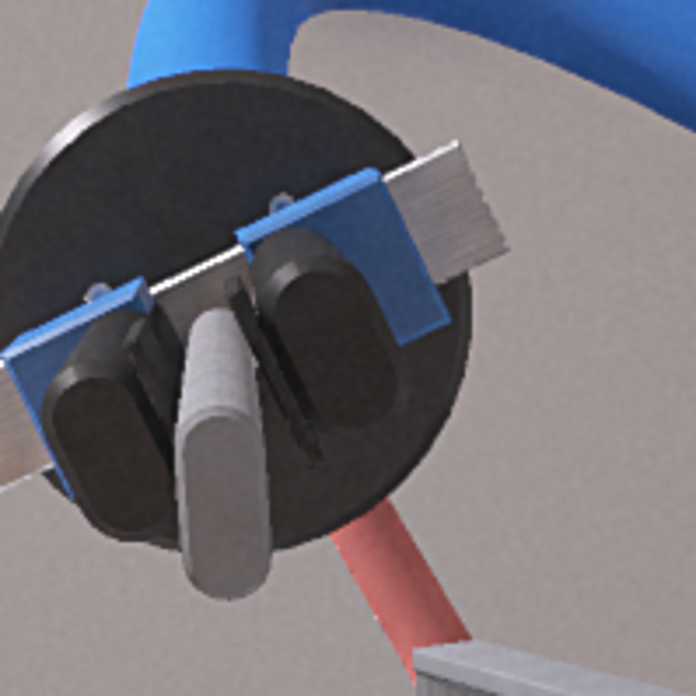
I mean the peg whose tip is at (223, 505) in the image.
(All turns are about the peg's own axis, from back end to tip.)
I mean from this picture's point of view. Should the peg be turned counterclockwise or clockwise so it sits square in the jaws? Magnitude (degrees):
counterclockwise, 22°
